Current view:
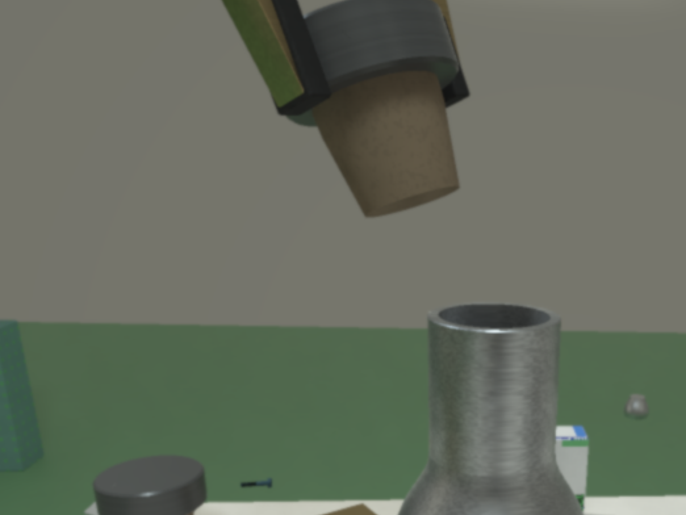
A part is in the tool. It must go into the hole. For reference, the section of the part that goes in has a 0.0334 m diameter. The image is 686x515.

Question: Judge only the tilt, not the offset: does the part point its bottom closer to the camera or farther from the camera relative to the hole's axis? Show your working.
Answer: If it were straight, the part would be seen about 86° from end-on
It's seen about 96° from end-on
Its rear end leans 96 - 86 = 10° farther from the camera, so its bottom points closer to the camera
Answer: Closer

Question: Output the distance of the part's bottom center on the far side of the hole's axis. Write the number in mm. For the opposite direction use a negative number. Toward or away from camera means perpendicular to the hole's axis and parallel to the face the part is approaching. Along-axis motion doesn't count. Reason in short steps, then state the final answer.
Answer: Bottom at [412, 202], hole at [494, 315]
Gap along the axis ≈ 33.2 mm
Pushed straight in, it lands at [415, 322]
Its miss has a component of 8.5 px closer to the camera
Scale that way ≈ 0.75 px/mm
Offset = 8.5 / 0.75 = 11.3 mm
Answer: -11.3

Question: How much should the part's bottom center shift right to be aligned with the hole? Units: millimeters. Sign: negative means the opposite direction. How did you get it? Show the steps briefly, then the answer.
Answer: Bottom at [412, 202], hole at [494, 315]
Gap along the axis ≈ 33.2 mm
Pushed straight in, it lands at [415, 322]
Its miss has a component of 79.5 px left
Scale that way ≈ 3.43 px/mm
Offset = 79.5 / 3.43 = 23.2 mm
Answer: 23.2

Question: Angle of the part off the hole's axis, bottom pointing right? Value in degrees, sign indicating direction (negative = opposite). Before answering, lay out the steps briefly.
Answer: Bottom at [412, 202]
30 mm back along its center line: [373, 89]
If it were straight, that would be at [410, 81]
The difference has a component of 39.1 px left
At about 3.95 px/mm, that's 39.1 / 3.95 = 9.9 mm
Its rear end leans asin(9.9 / 30) = 19° that way, so its bottom points right
Answer: 19
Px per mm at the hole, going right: 3.3
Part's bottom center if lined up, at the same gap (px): [496, 202]
